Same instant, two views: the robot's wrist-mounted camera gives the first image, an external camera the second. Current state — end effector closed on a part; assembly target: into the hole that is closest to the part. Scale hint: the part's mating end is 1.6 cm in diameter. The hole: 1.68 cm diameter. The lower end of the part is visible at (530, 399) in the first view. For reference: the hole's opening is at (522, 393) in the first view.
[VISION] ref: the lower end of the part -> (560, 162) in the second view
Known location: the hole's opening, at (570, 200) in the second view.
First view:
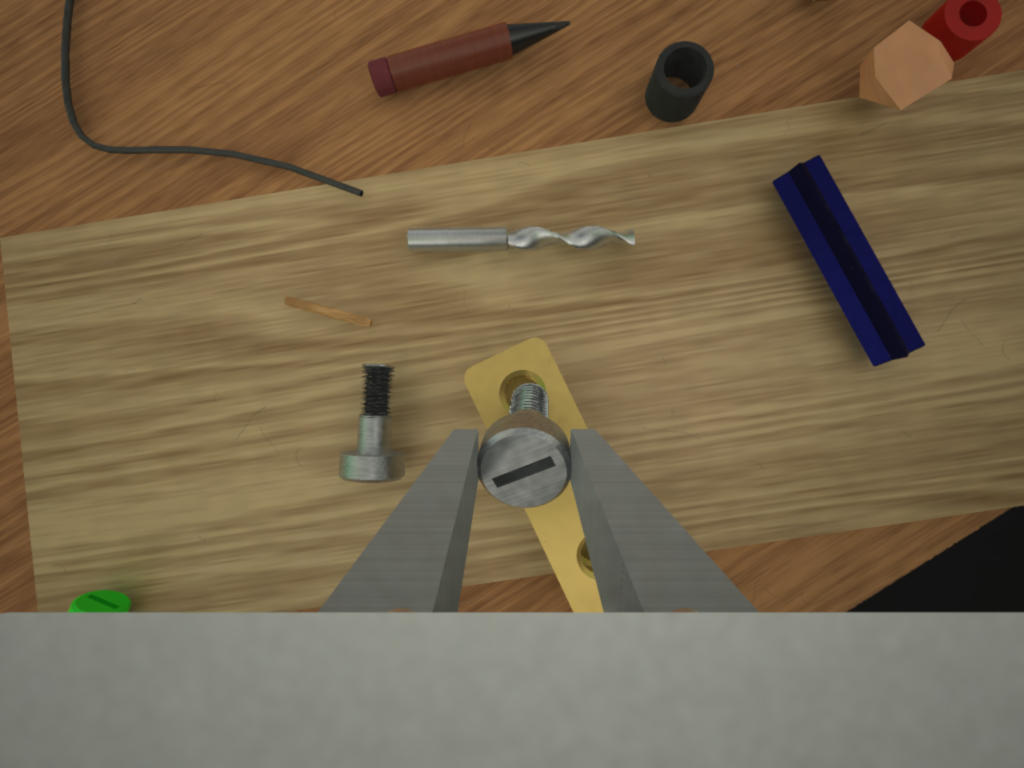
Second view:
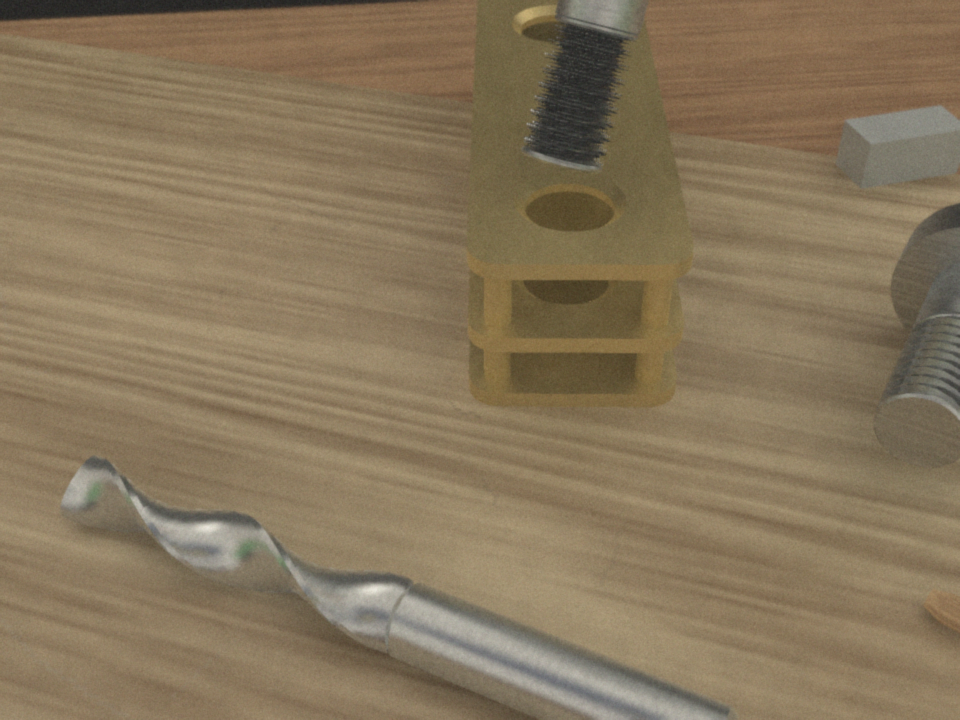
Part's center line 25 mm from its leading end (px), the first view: (527, 427)
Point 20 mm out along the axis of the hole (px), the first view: (522, 391)
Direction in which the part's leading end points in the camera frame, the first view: [0.07, -0.41, 0.91]
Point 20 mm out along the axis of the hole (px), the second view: (575, 102)
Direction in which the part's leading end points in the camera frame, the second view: [-0.24, 0.93, 0.28]
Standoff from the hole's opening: 6 mm
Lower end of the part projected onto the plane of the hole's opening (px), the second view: (559, 189)
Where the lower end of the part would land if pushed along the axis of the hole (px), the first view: (530, 399)
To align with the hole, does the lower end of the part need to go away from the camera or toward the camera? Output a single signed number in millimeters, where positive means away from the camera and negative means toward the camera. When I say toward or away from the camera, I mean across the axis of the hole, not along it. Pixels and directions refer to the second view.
-4
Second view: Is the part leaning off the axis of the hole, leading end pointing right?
No
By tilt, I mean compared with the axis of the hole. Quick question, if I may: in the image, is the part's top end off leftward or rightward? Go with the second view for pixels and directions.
It is off 12° rightward.
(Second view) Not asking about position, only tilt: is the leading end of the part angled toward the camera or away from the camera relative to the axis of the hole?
Toward
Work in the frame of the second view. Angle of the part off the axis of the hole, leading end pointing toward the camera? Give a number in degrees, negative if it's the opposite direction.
+24
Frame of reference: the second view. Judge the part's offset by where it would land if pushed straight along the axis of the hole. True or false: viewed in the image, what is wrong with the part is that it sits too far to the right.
False
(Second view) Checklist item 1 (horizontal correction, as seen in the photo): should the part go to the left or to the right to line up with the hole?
Right
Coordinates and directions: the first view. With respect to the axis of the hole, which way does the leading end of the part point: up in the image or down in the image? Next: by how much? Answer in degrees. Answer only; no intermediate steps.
Up, 26°
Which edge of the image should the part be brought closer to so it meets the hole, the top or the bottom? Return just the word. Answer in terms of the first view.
top
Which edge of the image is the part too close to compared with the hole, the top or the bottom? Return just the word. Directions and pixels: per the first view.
bottom
